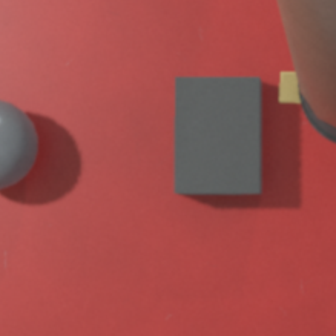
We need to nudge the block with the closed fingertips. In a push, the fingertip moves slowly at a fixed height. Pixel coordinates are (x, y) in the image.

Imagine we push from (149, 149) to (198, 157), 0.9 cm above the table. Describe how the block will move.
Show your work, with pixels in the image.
In the image, it goes mostly right.
The center of mass is at (218, 136).
The push's line passes below the center of mass.
Pushing right, below the center of mass, turns it counterclockwise.
Answer: It slides, and turns counterclockwise by about 15° (seen from above).
